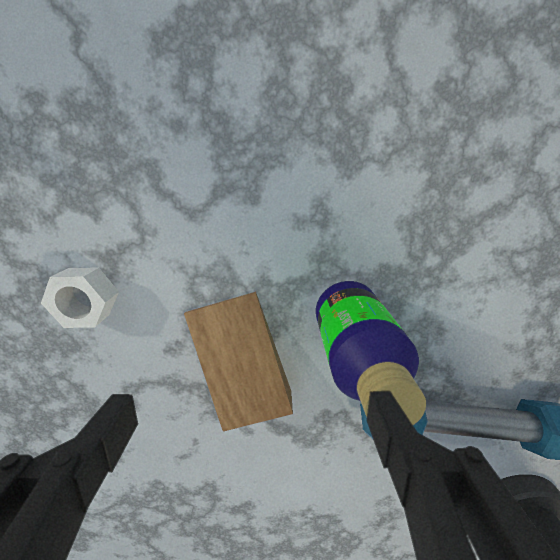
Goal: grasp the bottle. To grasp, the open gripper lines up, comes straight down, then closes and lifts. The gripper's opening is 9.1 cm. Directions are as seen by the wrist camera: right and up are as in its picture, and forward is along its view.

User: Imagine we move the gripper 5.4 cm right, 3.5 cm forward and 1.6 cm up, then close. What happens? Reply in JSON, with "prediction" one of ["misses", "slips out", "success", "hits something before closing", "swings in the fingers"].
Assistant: {"prediction": "slips out"}
